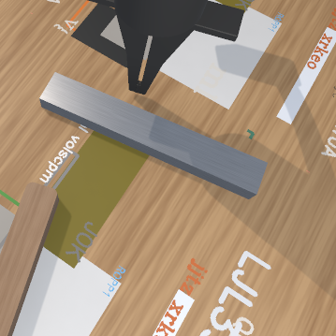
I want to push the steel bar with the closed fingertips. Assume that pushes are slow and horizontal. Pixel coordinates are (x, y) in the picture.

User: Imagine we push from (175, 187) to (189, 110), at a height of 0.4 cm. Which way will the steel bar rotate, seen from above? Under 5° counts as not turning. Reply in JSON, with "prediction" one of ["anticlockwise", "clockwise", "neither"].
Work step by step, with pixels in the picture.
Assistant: In the picture, it goes mostly up.
The center of mass is at (148, 133).
The push's line passes right of the center of mass.
Pushing up, right of the center of mass, turns it counterclockwise.
Answer: {"prediction": "anticlockwise"}
